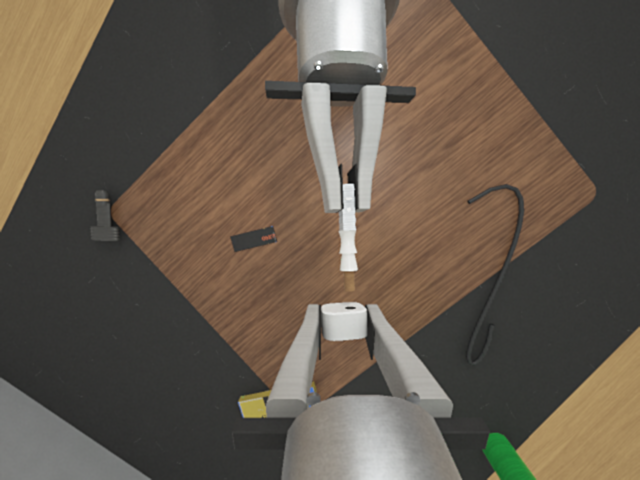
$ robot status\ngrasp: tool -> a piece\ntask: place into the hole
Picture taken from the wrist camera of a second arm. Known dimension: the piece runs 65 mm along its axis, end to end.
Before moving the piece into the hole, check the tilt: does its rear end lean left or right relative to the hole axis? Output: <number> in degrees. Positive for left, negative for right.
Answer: 0

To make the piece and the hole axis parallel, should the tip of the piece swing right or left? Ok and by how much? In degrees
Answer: 0 degrees

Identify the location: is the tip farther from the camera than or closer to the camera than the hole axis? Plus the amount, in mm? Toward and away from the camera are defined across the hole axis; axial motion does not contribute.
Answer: Unclear from this view: somewhere between 7.0 mm closer and 3.0 mm farther. A closer look or another angle would help.
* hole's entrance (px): (350, 307)
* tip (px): (349, 290)
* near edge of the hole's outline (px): (350, 309)
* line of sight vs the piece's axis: 78 degrees
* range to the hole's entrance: 16.1 cm
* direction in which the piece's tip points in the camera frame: [0.04, 1.00, 0.00]
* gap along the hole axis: 10.9 mm
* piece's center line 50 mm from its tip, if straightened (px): (346, 209)
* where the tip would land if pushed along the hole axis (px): (350, 307)
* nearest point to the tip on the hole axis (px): (349, 290)
